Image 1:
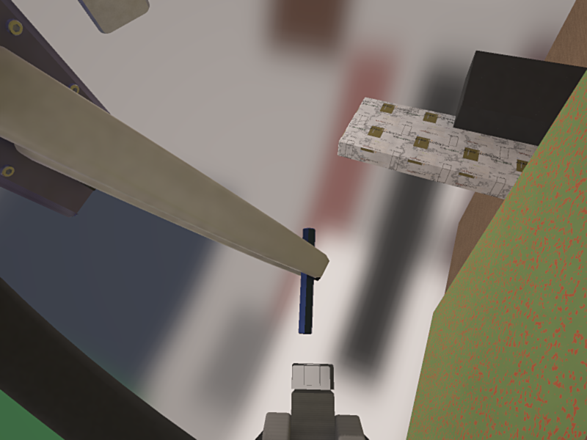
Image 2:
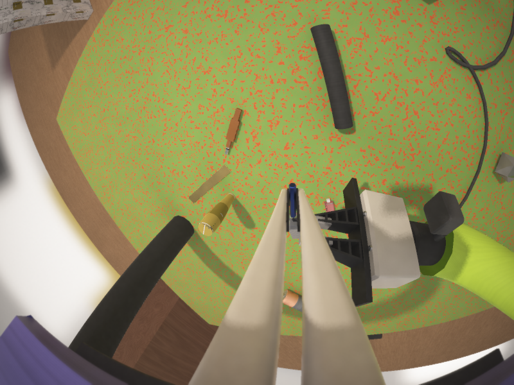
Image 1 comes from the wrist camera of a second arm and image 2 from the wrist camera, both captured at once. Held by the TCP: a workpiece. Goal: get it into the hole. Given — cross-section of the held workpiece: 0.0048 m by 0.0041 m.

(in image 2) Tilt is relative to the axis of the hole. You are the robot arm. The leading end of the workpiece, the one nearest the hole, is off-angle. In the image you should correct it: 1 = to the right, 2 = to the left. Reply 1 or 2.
1
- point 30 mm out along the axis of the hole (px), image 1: [311, 269]

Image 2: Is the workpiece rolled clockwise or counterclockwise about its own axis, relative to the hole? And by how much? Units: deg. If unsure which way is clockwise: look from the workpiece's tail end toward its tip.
Can't tell exactly from this view: probably between 39° clockwise and 0°. I'd look again from closer, or from another side.
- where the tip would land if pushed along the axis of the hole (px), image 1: [304, 364]
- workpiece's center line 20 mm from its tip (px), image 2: [292, 199]
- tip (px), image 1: [305, 334]
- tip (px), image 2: [293, 215]
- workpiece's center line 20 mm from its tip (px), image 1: [307, 270]
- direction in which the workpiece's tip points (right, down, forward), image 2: [0.13, 0.63, 0.76]
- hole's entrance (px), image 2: [295, 219]
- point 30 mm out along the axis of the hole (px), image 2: [287, 196]
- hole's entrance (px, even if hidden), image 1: [311, 364]
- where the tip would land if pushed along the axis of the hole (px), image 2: [295, 221]

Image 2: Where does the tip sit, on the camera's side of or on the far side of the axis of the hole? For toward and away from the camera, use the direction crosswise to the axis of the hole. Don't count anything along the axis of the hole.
camera's side

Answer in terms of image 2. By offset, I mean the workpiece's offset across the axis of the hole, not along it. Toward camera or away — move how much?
2 mm away from the camera.

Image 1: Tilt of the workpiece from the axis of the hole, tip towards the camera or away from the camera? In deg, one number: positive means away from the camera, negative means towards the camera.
10

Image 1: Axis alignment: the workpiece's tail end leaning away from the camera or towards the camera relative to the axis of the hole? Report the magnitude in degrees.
10° towards
